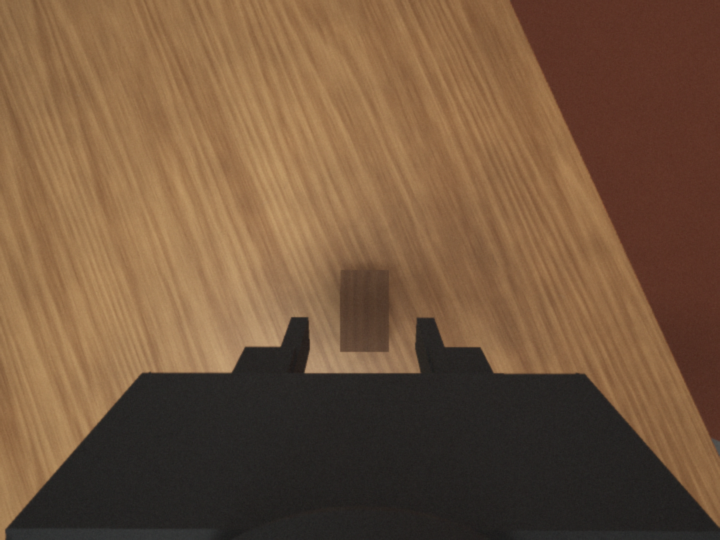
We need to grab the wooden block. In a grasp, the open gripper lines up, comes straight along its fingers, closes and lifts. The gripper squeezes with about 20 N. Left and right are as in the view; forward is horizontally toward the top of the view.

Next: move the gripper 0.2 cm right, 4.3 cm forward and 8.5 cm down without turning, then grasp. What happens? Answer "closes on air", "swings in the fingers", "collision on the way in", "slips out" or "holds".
holds

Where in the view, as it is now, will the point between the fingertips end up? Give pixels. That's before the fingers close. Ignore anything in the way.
[366, 253]

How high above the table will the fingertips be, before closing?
1.5 cm
